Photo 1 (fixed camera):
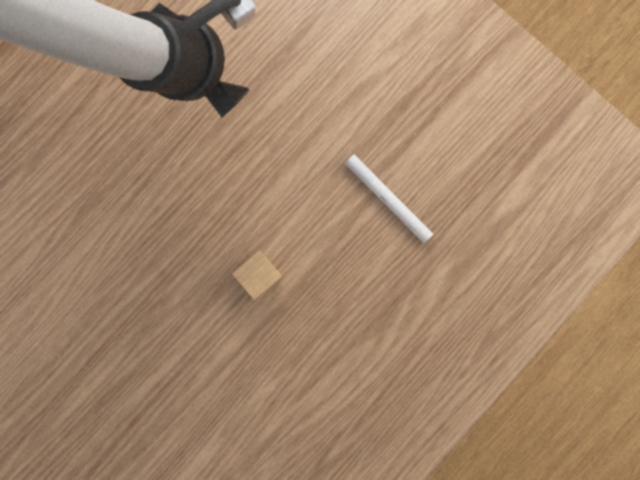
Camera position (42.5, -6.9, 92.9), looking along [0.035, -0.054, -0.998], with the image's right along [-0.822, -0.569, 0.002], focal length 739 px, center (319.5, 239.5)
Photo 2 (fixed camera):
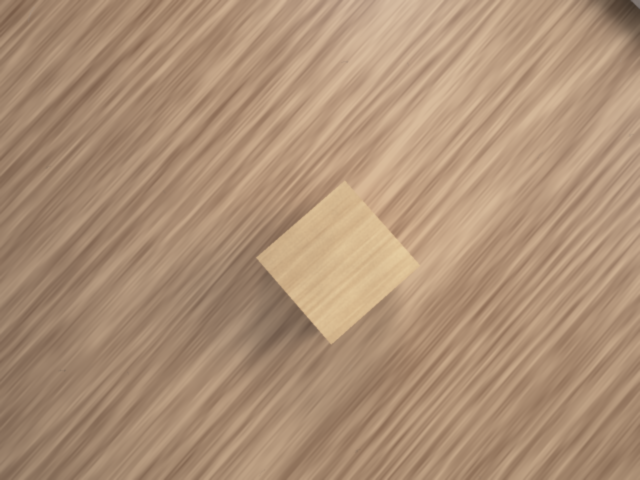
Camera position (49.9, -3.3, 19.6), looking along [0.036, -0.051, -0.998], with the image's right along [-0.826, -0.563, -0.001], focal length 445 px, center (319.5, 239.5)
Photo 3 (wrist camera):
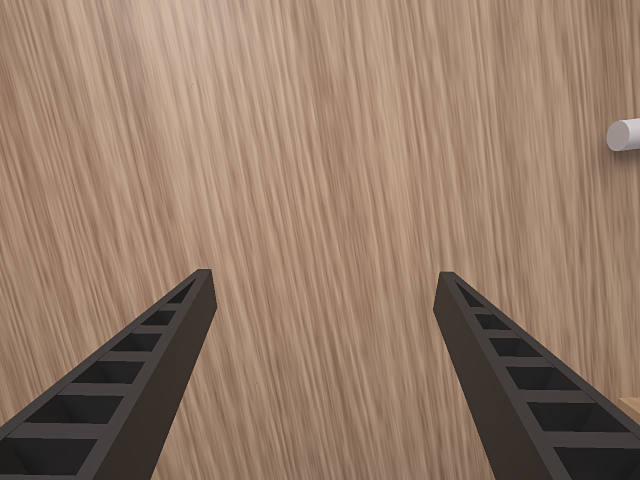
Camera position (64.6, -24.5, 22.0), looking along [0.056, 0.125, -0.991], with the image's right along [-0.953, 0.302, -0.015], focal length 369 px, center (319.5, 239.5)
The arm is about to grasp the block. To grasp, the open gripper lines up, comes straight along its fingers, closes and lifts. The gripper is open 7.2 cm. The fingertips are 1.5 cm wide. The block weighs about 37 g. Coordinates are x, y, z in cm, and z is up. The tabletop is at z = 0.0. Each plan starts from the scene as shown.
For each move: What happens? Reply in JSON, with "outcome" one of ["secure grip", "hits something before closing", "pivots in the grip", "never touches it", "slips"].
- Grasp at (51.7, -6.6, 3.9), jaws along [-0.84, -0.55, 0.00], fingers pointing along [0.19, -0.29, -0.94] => {"outcome": "never touches it"}
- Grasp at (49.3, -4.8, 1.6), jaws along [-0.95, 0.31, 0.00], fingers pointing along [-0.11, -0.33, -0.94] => {"outcome": "secure grip"}
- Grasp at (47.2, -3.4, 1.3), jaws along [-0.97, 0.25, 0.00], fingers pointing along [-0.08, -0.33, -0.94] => {"outcome": "hits something before closing"}
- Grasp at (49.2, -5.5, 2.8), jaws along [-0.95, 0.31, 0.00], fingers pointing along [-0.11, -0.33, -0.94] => {"outcome": "secure grip"}
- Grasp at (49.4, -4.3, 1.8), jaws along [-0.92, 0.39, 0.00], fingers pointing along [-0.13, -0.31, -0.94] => {"outcome": "secure grip"}
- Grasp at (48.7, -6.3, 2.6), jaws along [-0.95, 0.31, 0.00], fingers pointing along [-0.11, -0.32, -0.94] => {"outcome": "secure grip"}
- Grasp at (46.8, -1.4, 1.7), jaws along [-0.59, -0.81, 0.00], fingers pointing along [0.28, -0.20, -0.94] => {"outcome": "never touches it"}
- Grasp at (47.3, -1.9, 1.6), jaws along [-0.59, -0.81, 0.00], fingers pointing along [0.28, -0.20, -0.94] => {"outcome": "slips"}
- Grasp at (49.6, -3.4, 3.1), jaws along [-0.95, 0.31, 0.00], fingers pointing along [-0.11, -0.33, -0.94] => {"outcome": "secure grip"}
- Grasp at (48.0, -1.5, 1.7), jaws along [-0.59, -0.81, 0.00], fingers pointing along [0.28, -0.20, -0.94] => {"outcome": "slips"}
